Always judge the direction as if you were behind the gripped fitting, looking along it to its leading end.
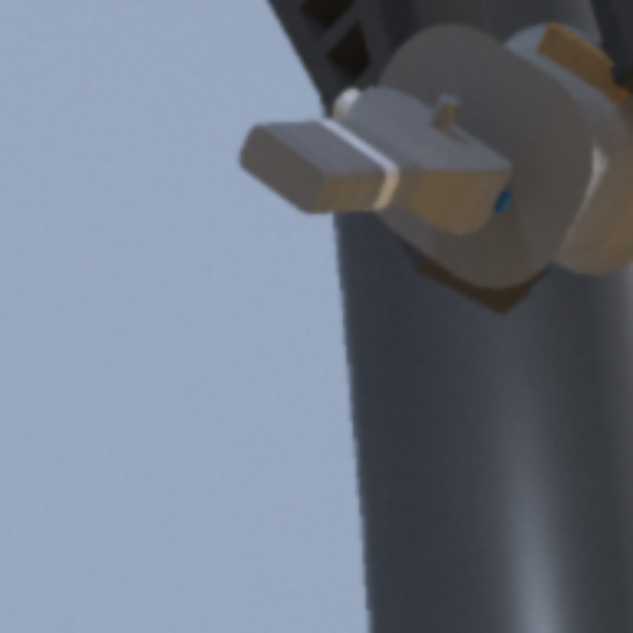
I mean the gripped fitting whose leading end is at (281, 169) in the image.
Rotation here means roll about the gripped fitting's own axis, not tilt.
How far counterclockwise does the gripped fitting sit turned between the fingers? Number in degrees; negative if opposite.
-20.6
